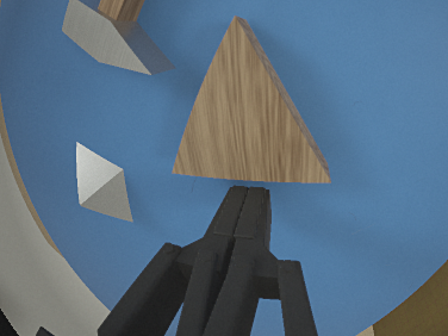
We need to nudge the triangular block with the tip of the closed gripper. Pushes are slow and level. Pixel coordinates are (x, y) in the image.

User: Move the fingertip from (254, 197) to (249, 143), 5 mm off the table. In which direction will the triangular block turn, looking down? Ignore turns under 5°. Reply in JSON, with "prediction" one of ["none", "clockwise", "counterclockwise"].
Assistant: {"prediction": "none"}
